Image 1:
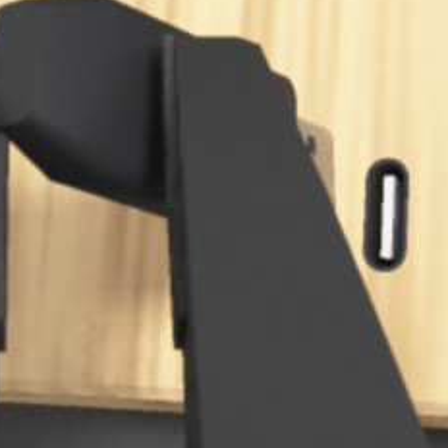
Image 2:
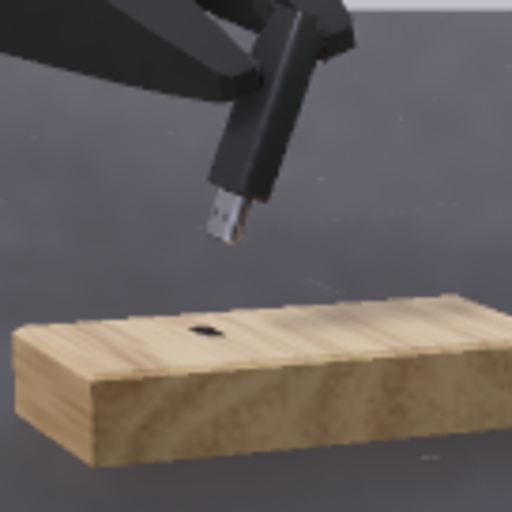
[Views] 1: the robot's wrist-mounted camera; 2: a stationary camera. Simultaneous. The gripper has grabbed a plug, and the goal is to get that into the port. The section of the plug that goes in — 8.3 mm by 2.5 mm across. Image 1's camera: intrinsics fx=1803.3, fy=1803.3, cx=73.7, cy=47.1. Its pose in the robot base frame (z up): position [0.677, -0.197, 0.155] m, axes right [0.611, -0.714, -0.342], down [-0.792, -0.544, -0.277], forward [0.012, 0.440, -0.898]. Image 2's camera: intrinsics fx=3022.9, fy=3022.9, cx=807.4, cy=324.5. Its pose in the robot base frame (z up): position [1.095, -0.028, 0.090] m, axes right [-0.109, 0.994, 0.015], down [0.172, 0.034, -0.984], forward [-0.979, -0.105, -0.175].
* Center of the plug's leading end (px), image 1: (322, 181)
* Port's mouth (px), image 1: (386, 214)
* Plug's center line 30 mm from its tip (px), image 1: (57, 79)
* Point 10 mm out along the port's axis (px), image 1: (361, 188)
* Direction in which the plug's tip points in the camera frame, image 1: [0.65, 0.27, 0.71]
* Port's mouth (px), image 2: (207, 331)
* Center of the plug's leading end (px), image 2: (220, 239)
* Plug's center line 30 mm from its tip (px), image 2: (289, 39)
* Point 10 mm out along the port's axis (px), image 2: (205, 262)
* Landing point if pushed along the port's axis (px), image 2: (222, 330)
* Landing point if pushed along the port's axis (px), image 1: (357, 215)

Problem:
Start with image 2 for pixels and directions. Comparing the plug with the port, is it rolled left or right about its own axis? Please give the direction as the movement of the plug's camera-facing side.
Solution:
Right

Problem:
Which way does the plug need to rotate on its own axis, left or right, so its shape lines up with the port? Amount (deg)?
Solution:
Left, 5.6 degrees

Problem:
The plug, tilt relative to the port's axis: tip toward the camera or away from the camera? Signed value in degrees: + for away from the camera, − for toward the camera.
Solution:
-5.9

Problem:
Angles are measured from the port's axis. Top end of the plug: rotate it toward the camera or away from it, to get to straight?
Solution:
Toward

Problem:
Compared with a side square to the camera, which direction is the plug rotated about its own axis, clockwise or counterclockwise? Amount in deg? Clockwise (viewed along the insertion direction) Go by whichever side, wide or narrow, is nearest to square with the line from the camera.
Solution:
Can't tell exactly from this view: somewhere between 17.0 degrees counterclockwise and 47.0 degrees counterclockwise. I'd look again from closer, or from another side.

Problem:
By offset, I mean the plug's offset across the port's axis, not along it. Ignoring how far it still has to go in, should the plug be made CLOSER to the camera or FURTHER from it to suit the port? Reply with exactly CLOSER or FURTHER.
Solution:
CLOSER

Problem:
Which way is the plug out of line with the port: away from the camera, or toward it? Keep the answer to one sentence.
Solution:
It is out of line away from the camera.

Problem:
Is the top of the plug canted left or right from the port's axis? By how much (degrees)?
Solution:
Right, 19.8 degrees

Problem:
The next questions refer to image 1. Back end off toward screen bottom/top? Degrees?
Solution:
Toward screen top, 2.5°

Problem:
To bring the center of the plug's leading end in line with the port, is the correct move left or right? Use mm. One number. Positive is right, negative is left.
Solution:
2

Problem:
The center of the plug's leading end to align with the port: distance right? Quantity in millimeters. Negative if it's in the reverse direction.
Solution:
2
